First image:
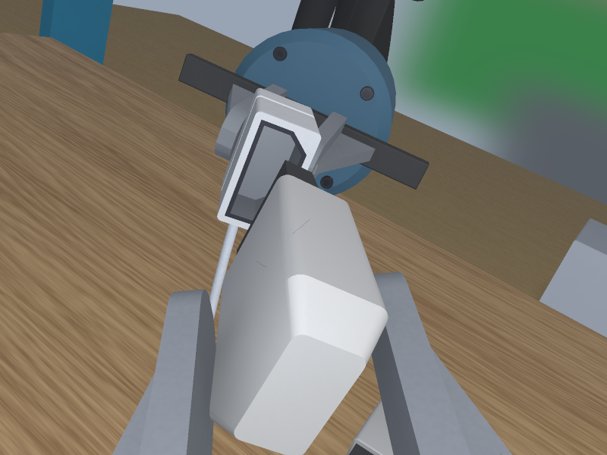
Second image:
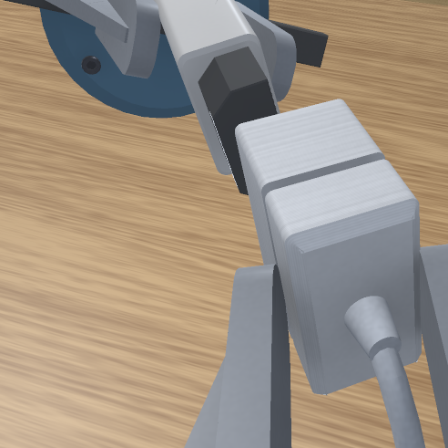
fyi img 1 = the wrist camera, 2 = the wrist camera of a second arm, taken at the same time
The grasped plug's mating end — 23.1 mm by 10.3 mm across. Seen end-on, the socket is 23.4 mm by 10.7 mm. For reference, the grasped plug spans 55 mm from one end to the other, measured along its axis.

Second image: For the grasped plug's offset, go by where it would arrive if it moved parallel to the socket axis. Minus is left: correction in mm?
3.4 mm

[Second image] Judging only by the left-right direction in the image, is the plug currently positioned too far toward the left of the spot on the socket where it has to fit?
Yes

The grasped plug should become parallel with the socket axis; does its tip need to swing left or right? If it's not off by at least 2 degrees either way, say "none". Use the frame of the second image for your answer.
none

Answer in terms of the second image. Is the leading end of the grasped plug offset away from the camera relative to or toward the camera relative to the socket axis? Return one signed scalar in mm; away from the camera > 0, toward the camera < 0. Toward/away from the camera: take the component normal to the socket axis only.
0.2

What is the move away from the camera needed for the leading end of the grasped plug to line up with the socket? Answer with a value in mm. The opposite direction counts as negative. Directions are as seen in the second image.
-0.2
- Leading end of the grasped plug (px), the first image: [281, 215]
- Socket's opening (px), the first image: [267, 178]
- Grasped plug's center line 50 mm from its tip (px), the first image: [295, 373]
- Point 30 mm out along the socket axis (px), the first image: [270, 235]
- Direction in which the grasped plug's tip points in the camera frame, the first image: [-0.07, -0.44, 0.90]
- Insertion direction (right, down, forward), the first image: [-0.07, -0.44, 0.90]
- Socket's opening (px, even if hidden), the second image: [302, 193]
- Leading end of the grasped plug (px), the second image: [256, 147]
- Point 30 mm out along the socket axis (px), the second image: [255, 102]
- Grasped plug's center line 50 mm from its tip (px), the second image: [202, 34]
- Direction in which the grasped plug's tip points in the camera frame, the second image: [0.36, 0.57, -0.74]
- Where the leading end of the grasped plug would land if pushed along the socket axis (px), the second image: [282, 204]
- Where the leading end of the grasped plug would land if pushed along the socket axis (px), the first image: [279, 186]
